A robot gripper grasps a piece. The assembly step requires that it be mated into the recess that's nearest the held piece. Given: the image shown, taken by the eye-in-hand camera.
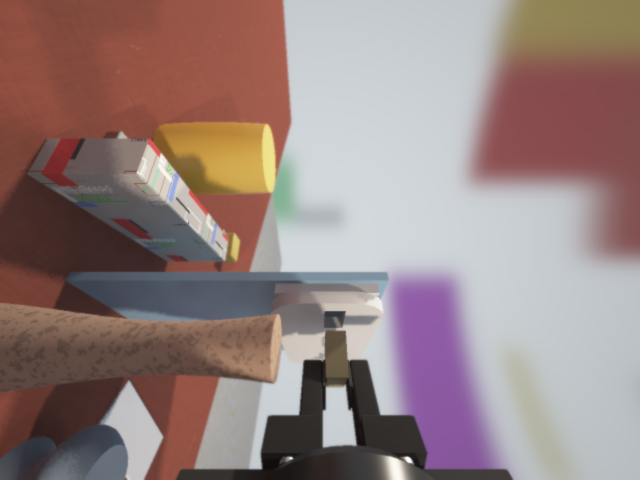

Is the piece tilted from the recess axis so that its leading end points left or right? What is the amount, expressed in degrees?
0°
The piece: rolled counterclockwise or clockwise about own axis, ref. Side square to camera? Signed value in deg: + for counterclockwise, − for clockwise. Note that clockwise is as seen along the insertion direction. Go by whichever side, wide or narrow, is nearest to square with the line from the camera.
-3
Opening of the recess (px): (334, 320)
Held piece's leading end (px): (334, 337)
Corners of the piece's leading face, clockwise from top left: (326, 330), (344, 330), (341, 344), (325, 344)
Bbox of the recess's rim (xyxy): [323, 311, 345, 328]
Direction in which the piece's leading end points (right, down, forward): [0.00, -0.79, 0.61]
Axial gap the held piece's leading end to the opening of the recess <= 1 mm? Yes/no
No
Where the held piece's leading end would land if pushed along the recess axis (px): (333, 320)
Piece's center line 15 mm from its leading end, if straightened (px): (335, 368)
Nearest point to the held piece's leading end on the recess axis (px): (334, 337)
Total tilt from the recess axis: 0°
